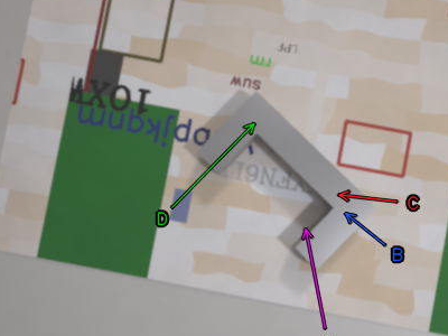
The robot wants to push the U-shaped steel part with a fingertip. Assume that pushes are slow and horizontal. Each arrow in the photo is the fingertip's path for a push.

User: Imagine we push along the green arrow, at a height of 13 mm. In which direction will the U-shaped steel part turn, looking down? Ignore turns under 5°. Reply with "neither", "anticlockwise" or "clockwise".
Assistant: clockwise
